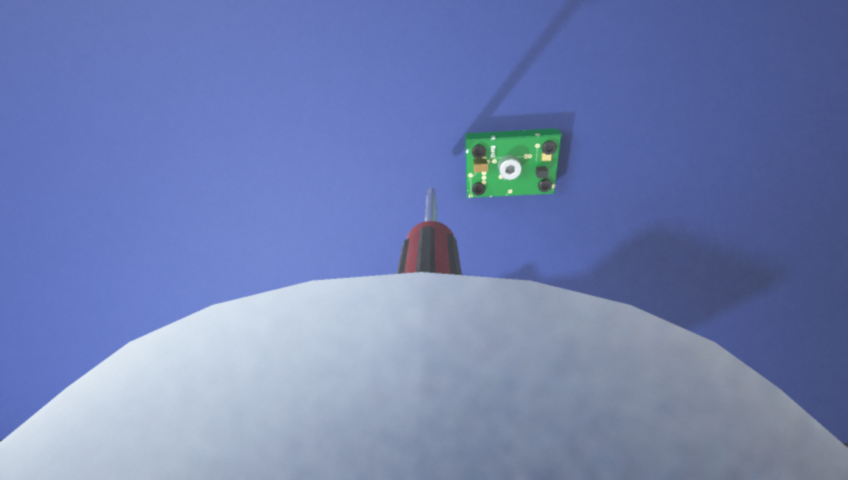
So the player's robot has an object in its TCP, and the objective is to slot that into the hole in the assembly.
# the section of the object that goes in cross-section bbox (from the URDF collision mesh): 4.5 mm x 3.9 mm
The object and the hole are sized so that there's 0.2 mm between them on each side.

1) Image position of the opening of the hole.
(510, 170)
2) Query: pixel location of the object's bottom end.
(431, 191)
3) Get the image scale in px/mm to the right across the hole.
2.2
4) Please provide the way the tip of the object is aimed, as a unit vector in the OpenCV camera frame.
[0.00, -0.37, 0.93]
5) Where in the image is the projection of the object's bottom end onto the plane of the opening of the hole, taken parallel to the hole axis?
(431, 191)
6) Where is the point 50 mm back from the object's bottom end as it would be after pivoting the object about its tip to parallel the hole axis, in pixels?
(429, 254)
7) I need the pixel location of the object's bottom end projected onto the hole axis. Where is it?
(511, 170)
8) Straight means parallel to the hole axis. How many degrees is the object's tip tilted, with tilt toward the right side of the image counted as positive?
-3°
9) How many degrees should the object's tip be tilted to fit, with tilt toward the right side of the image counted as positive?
3°
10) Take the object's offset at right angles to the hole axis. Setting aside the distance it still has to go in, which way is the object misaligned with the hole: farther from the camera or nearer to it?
Farther
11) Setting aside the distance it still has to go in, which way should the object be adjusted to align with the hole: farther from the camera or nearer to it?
Nearer
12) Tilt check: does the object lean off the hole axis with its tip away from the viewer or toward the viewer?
away
